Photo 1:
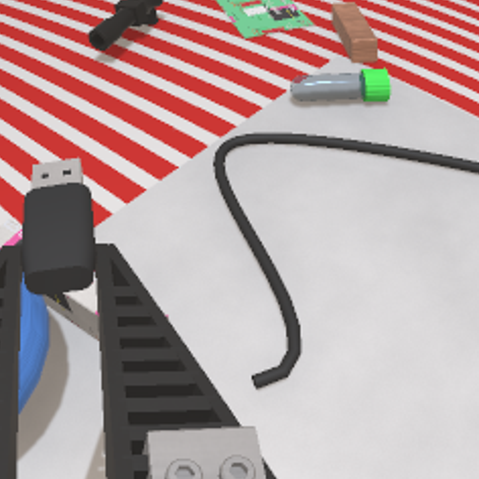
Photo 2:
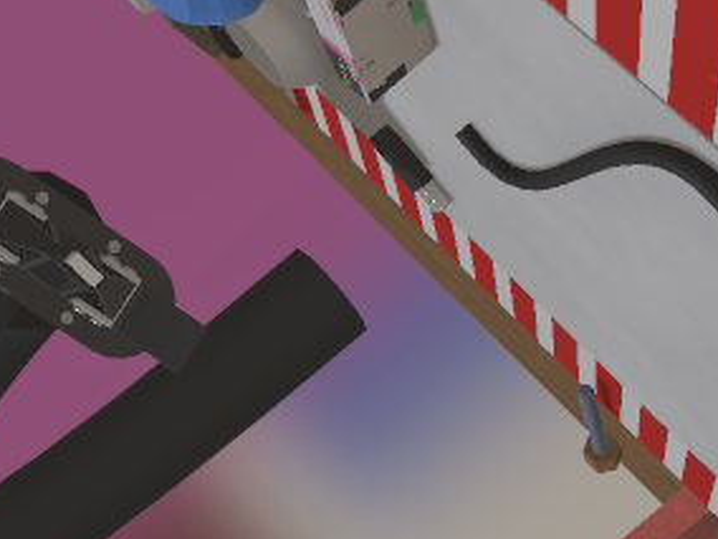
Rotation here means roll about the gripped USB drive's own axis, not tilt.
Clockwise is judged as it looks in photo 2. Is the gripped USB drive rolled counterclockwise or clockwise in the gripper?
Clockwise

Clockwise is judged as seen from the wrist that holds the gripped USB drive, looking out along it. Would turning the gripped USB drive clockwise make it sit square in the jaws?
Yes

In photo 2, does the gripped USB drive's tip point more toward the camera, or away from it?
Toward

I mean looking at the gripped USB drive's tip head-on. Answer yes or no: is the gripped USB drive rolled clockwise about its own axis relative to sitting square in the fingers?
Yes

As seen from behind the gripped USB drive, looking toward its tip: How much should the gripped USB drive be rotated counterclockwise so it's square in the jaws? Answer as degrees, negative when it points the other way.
-10.0
